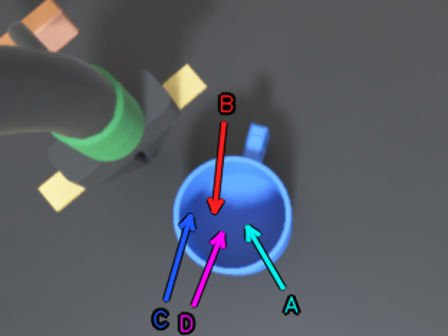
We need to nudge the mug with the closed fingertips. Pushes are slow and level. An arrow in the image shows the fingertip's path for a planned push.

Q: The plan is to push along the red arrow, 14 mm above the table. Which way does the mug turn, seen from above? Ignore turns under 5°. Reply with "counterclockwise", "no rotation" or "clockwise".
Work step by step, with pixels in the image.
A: The push goes from (223, 123) to (214, 211).
In the image, it goes mostly down.
The center of mass is at (239, 211).
The push's line passes left of the center of mass.
Pushing down, left of the center of mass, turns it counterclockwise.
Answer: counterclockwise
